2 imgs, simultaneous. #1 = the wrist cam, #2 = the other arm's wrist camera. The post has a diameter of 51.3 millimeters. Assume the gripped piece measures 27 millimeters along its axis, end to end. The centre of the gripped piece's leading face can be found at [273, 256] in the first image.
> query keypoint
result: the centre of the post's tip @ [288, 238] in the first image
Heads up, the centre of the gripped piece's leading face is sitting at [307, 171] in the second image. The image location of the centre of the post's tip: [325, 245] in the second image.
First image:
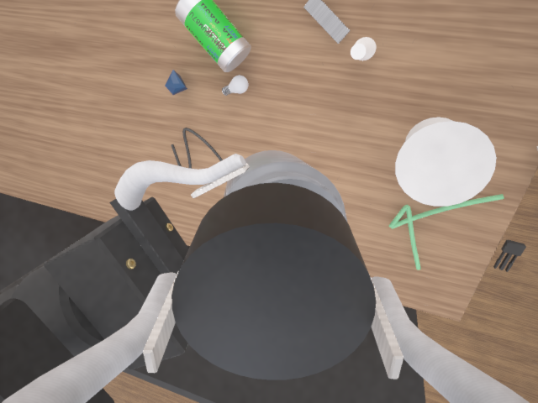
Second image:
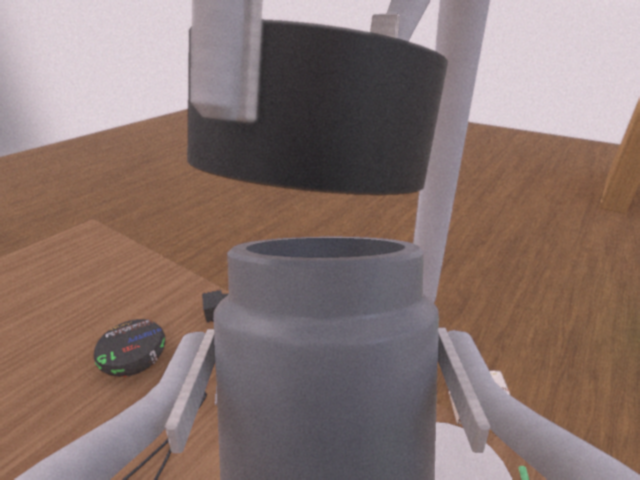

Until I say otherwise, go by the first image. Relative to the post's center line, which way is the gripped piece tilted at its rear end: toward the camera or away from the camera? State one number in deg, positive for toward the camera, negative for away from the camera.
-9
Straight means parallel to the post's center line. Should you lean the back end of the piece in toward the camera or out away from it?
toward
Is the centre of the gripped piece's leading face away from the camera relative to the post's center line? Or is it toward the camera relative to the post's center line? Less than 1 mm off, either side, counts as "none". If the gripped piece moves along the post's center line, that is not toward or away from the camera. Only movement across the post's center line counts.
toward
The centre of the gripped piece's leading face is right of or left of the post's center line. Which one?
left
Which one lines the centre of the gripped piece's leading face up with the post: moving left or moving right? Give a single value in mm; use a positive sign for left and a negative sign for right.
-7.4
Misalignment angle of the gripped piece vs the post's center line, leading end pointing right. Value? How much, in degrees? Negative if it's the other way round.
9
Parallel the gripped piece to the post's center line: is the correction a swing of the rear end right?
yes
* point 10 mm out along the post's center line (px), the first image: [291, 247]
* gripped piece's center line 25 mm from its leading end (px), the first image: [273, 307]
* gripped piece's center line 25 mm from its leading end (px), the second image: [319, 60]
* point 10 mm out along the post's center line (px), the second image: [324, 208]
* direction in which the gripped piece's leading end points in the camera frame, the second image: [-0.11, 0.95, 0.29]
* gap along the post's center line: 19.4 mm
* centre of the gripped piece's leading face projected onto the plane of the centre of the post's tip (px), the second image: [308, 249]
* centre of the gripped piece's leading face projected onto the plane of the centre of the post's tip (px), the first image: [269, 237]
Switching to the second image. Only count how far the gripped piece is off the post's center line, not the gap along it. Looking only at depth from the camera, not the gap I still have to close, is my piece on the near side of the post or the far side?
It's on the near side.
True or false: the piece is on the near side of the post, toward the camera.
True
